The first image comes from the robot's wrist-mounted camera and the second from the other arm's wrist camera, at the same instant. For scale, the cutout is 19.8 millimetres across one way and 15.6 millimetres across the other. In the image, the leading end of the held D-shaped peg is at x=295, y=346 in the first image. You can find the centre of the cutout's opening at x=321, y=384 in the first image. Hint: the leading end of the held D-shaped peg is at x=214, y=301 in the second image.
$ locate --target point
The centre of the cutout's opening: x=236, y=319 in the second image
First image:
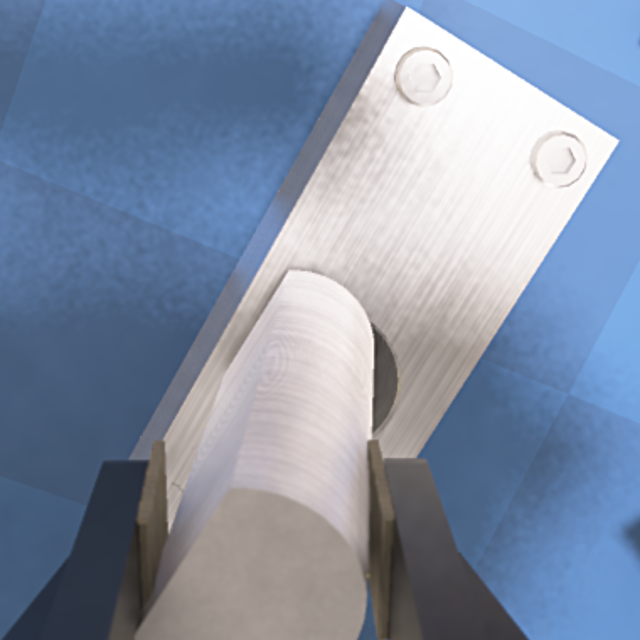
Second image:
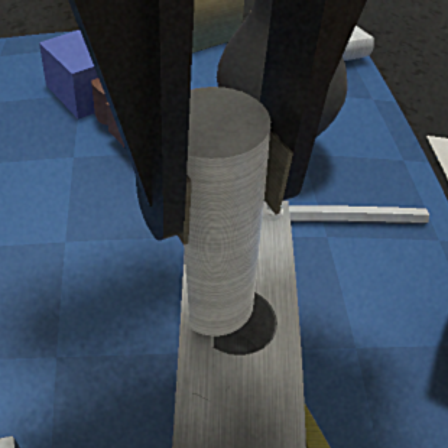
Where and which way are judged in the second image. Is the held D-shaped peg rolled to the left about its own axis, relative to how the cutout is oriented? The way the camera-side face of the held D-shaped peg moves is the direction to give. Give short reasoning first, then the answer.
Across its tip, its midline runs from x=184, y=300 to x=244, y=303
Matched to the cutout, that would run from x=183, y=301 to x=244, y=302
So it's rolled about 2° to the left
So: yes

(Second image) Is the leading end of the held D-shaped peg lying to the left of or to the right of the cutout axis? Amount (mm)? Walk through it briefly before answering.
Tip at x=214, y=301, cutout at x=236, y=319
Gap along the axis ≈ 2.3 mm
Pushed straight in, it lands at x=213, y=307
Its miss has a component of 24.7 px to the left
Scale that way ≈ 3.96 px/mm
Offset = 24.7 / 3.96 = 6.2 mm
So: 6.2 mm left

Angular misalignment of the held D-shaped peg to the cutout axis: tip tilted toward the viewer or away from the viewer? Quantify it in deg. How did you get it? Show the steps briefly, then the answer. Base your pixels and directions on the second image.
If it were straight, the held D-shaped peg would be seen about 36° from end-on
It's seen about 32° from end-on
Its tail end leans 36 - 32 = 4° toward the viewer, so its tip points away from the viewer
So: 4 deg away

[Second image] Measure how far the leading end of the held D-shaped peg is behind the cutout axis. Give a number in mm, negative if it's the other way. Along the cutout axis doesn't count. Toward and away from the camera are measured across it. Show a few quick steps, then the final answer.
The second image: tip at x=214, y=301, cutout at x=236, y=319
The first image: tip at x=295, y=346, cutout at x=321, y=384
Let g be the gap along the axis, d the offset away from the second image's camera, and s the offset to the right in the second image
s ≈ -6.2 mm
In the second image it looks 3.4 mm out along the axis: 0.57 g + 0.82 d + 0.03 s = 3.4
In the first image it looks -5.0 mm out along the axis: 0.36 g - 0.68 d + 0.64 s = -5.0
Solving: g = 2.3 mm, d = 2.8 mm
So: 2.8

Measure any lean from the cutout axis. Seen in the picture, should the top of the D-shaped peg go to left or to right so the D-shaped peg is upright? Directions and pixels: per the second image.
right

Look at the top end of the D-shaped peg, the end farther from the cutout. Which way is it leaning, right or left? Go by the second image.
Left
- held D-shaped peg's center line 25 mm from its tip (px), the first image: x=277, y=428
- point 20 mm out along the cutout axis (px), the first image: x=329, y=447
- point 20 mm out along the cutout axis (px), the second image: x=246, y=269
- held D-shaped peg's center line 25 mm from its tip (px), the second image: x=214, y=239
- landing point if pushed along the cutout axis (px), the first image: x=294, y=340

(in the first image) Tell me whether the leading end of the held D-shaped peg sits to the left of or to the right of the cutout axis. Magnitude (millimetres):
2.8 mm left

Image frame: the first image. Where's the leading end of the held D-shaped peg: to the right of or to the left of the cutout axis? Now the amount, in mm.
2.8 mm left
